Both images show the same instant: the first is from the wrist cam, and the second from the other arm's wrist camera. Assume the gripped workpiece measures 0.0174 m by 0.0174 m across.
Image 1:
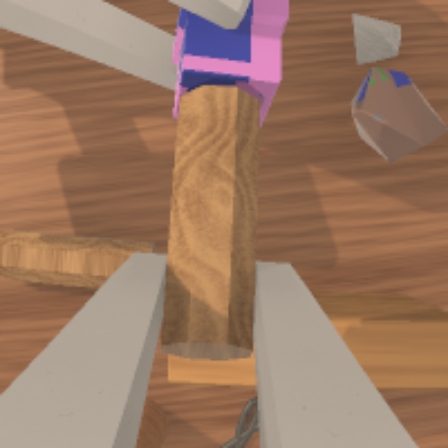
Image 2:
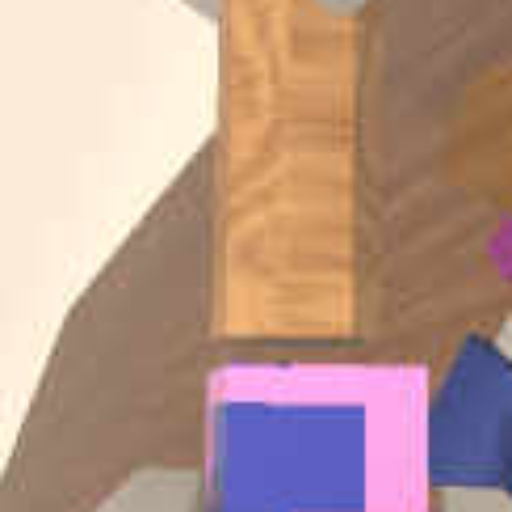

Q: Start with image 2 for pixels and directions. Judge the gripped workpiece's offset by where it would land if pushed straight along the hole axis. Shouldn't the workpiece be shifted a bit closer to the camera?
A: No
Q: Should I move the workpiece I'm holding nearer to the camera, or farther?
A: I should move it farther.
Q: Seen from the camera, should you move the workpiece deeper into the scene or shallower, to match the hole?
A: Deeper
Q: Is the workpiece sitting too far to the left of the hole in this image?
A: Yes
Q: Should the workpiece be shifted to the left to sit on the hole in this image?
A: No
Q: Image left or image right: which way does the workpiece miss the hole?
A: Image left
